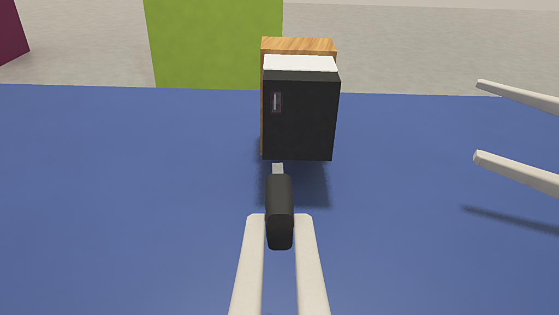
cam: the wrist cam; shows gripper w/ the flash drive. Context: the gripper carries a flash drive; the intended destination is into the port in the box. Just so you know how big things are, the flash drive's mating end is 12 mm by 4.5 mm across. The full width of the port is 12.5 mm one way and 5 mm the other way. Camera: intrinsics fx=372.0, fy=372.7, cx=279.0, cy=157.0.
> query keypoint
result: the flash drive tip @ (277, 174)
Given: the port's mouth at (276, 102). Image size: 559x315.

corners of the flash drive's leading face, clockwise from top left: (271, 162), (283, 162), (282, 186), (272, 187)
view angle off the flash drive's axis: 34.7°
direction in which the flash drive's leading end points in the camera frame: [-0.03, -0.53, 0.85]
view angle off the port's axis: 23.7°
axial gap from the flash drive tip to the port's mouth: 76.2 mm
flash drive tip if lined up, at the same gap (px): (275, 178)
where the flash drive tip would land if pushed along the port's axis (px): (278, 99)
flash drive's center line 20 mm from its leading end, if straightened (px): (277, 206)
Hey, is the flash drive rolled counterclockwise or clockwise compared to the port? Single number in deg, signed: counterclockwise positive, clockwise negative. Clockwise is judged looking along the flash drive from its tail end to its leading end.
1.7
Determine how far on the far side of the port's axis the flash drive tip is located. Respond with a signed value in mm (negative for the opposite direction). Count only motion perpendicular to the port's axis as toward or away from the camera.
-1.7
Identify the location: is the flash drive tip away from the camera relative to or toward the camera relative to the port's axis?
toward
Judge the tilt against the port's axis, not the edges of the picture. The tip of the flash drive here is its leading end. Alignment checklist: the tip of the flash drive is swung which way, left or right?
left
